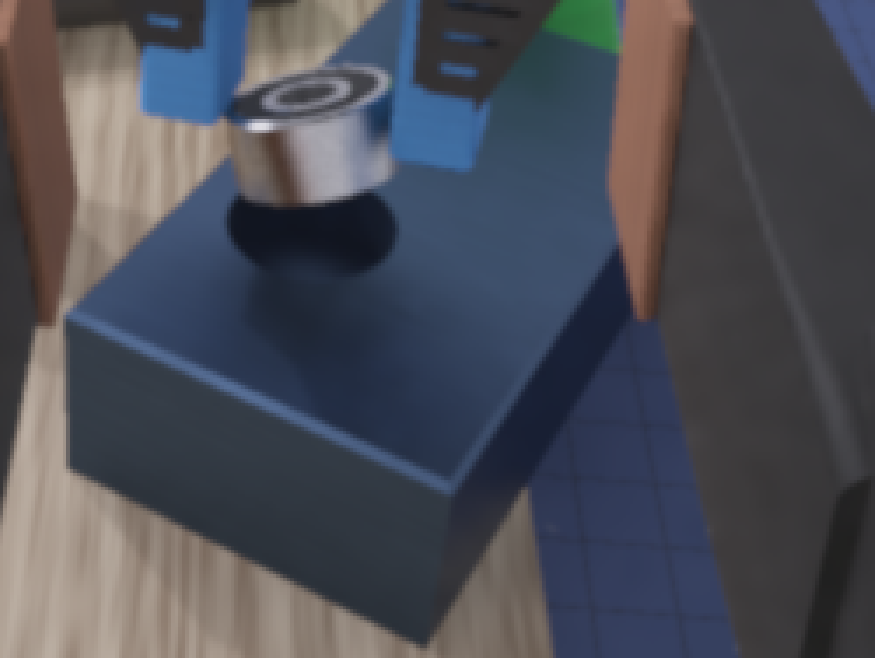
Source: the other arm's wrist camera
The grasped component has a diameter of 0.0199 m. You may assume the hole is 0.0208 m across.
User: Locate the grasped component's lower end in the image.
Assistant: (321, 169)
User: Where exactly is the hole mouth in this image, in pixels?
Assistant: (312, 223)
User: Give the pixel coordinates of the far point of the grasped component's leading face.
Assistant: (330, 139)
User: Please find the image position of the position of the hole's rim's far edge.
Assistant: (316, 171)
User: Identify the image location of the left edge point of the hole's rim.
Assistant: (226, 215)
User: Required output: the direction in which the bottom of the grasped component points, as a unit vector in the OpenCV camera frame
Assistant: [0.20, 0.93, 0.30]
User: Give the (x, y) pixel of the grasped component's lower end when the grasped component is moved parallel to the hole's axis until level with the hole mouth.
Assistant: (315, 235)
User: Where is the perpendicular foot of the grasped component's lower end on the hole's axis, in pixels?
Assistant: (317, 158)
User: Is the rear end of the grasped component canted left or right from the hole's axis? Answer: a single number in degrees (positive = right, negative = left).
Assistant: -15
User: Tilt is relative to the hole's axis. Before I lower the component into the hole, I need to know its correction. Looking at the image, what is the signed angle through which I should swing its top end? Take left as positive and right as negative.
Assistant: -15°
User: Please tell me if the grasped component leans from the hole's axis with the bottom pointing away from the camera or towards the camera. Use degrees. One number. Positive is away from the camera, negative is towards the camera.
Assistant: -17
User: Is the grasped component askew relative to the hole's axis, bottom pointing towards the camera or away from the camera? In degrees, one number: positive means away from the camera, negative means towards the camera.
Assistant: -17
